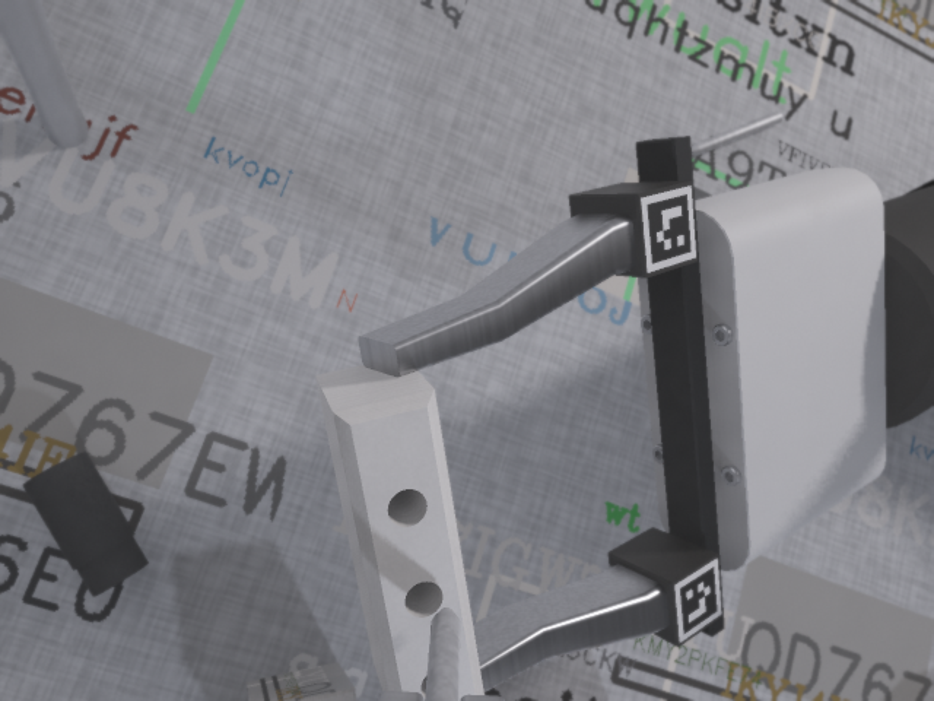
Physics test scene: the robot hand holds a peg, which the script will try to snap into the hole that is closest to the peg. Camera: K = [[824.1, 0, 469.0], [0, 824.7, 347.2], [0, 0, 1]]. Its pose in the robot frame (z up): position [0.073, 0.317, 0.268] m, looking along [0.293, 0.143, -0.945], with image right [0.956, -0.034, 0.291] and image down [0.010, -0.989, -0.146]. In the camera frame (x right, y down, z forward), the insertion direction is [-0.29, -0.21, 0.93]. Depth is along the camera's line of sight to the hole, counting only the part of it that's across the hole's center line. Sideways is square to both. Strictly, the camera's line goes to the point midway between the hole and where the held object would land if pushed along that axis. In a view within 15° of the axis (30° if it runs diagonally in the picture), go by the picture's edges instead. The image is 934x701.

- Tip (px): x=446, y=613
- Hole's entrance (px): x=424, y=599
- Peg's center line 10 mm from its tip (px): x=444, y=653
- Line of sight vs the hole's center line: 33°
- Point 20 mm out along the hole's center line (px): x=457, y=669
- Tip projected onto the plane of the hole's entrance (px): x=442, y=605
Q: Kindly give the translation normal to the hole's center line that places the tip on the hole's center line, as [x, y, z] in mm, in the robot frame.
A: [-3.3, 1.3, 0.5]
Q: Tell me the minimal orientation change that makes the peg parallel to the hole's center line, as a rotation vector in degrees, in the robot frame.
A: [-6, 16, 6]
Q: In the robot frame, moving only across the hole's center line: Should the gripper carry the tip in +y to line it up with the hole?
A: Yes
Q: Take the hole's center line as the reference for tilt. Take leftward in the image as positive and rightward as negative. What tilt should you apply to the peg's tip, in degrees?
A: 18°
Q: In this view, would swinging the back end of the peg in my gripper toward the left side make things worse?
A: Yes
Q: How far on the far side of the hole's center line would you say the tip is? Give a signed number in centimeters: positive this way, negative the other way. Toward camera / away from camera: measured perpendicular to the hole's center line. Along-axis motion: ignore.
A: 0.28
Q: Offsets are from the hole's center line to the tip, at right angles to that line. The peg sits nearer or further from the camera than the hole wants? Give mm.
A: Further, 2.8 mm.
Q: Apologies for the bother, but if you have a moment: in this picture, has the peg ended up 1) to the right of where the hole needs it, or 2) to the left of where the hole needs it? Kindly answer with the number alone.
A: 1
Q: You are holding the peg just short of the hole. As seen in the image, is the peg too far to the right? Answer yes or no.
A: Yes
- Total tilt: 18°
